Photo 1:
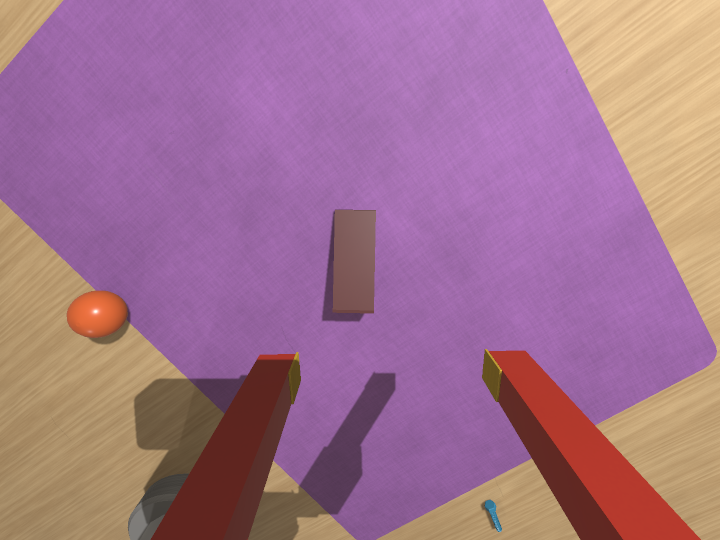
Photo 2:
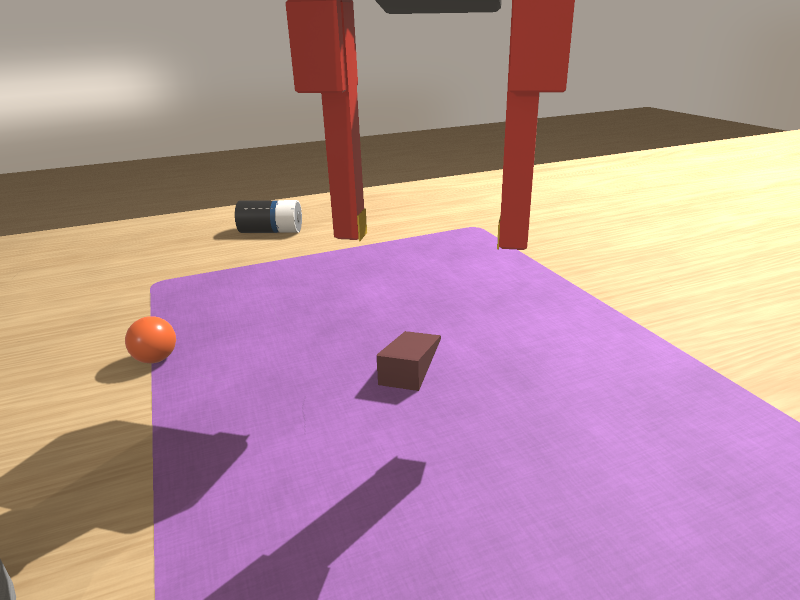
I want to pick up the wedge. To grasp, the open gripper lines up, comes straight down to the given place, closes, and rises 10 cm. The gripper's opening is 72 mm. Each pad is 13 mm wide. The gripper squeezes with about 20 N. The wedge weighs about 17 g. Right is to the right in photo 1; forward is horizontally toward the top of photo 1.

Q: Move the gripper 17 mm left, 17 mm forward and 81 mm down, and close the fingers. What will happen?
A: It's held firmly, and lifts cleanly.

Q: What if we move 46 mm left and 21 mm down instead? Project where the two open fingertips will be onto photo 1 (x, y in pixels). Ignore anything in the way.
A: (209, 339) and (364, 336)

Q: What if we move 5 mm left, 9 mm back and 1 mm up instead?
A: (287, 387) and (468, 385)

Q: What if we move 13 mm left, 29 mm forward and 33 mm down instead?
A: (283, 271) and (437, 268)

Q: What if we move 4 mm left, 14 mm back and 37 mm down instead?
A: (308, 348) and (446, 345)
